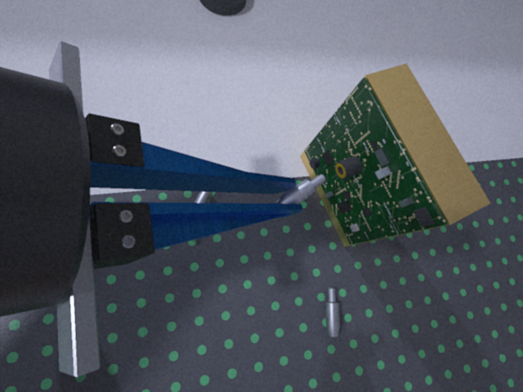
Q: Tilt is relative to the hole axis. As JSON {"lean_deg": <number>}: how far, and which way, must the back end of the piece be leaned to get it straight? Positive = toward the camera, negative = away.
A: {"lean_deg": 5}
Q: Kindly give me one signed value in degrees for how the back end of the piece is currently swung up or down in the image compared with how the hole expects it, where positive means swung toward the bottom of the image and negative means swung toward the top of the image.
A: +11°
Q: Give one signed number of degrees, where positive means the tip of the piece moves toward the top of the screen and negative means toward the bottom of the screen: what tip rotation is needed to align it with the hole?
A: -11
